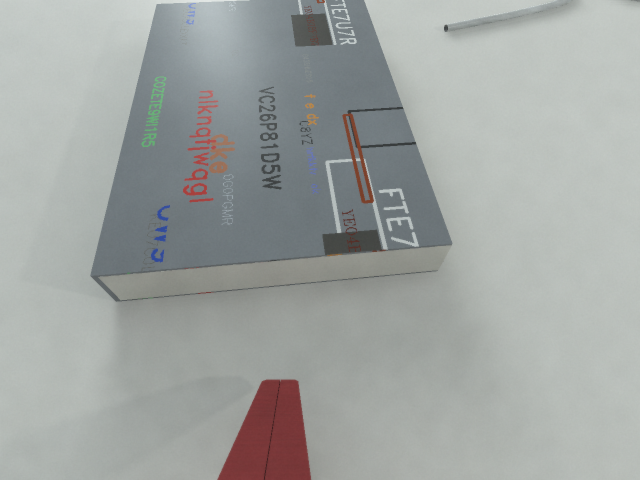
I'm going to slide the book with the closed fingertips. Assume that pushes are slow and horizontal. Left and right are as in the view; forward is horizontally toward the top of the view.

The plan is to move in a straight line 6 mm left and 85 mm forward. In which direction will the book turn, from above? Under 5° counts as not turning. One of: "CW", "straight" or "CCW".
straight
